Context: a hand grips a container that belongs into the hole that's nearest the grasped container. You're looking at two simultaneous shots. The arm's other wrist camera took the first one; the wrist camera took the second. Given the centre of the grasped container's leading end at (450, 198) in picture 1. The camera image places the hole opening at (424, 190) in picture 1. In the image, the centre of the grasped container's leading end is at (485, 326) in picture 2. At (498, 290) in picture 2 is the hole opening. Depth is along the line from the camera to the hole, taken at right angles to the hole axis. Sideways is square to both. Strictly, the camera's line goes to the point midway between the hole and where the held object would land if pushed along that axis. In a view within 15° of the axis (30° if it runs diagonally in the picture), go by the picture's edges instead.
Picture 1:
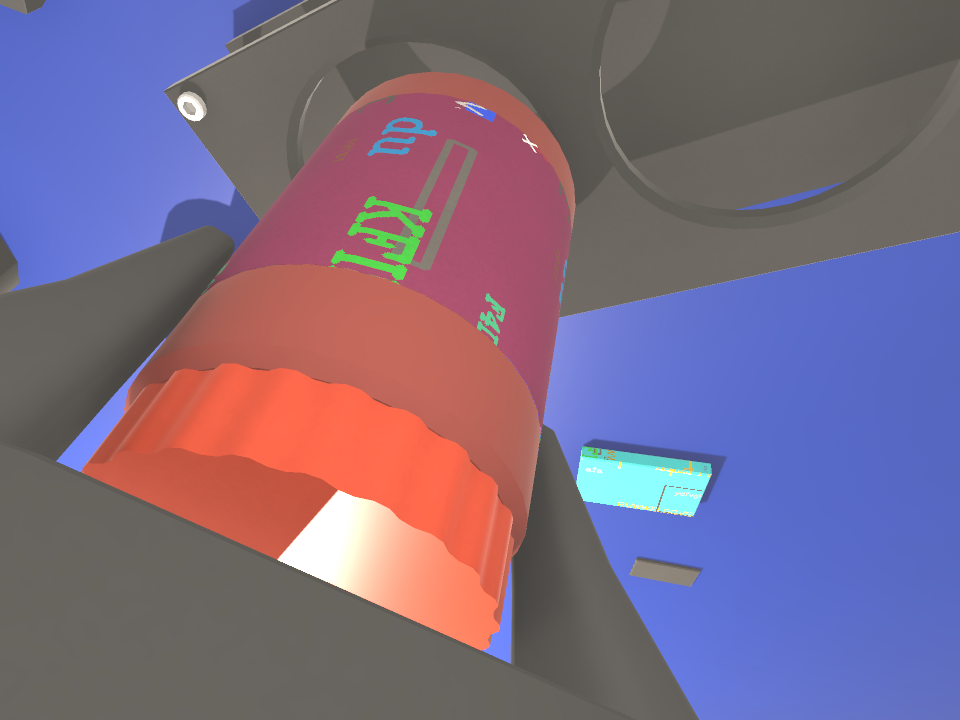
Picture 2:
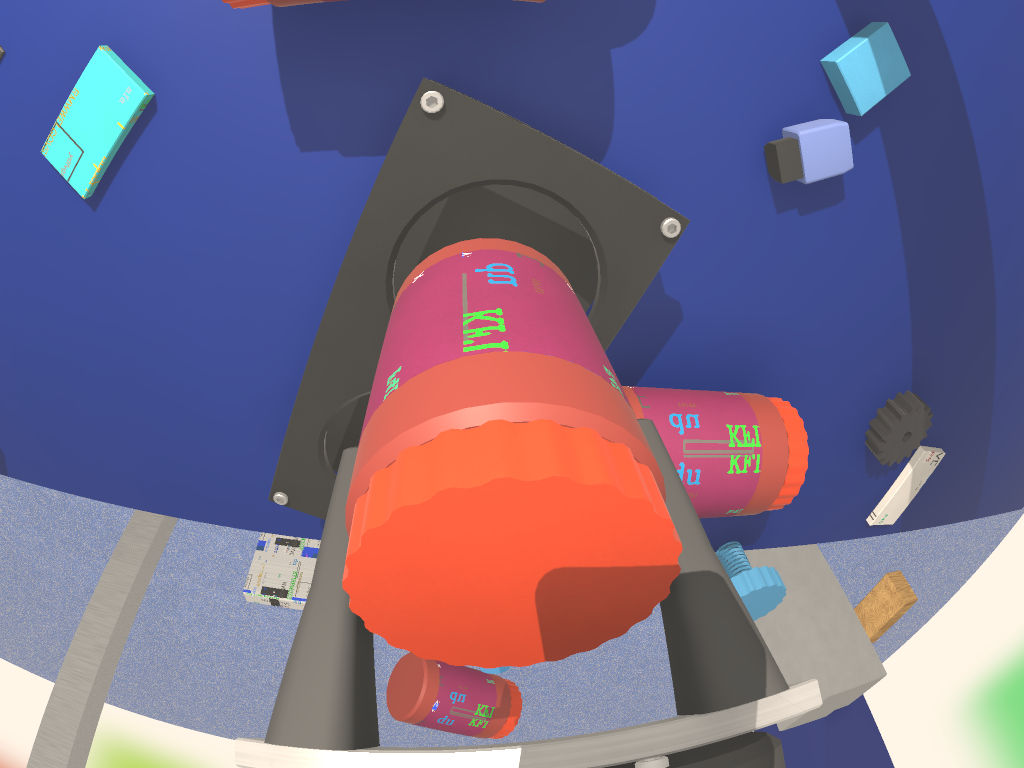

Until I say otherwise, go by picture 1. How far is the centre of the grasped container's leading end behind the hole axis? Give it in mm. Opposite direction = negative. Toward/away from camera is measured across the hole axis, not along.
-7.0

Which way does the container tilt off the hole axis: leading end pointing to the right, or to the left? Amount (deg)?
0 degrees

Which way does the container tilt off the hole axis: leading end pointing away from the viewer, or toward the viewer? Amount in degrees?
0 degrees

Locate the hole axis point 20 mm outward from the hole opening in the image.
(403, 234)

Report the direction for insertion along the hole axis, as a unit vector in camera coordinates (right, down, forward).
[0.19, -0.70, 0.68]

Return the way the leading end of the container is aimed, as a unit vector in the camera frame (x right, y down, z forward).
[0.19, -0.70, 0.69]

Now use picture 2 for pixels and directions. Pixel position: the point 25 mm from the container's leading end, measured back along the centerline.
(490, 368)

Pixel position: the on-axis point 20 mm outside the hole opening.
(502, 317)

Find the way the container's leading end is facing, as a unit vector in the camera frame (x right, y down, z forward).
[-0.08, -0.54, 0.84]

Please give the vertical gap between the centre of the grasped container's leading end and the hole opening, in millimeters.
9.0

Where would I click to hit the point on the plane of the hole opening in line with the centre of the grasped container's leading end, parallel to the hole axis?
(484, 314)

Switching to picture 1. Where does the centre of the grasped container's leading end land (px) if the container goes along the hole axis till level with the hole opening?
(458, 179)
